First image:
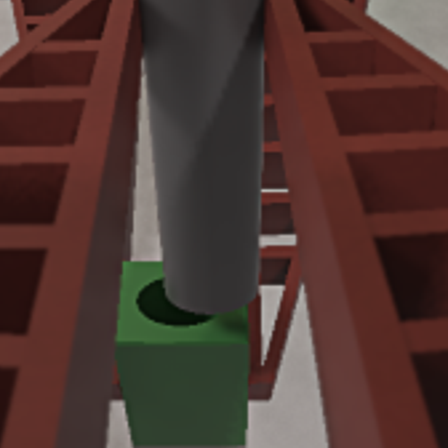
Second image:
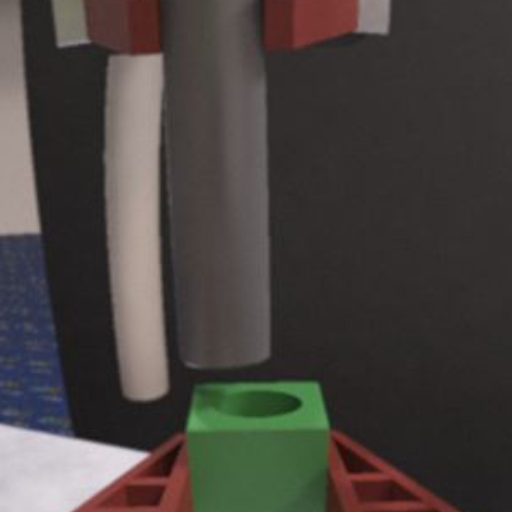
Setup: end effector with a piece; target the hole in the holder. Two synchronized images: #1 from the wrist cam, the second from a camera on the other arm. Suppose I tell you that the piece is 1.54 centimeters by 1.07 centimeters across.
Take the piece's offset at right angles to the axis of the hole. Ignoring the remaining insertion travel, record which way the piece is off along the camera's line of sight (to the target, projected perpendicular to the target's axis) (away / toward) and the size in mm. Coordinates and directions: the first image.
Toward, 3.3 mm
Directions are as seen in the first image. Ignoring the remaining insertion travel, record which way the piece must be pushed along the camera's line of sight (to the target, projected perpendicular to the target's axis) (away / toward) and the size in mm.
Away, 3.3 mm
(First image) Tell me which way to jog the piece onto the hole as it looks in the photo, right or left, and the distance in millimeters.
Left, 5.2 millimeters
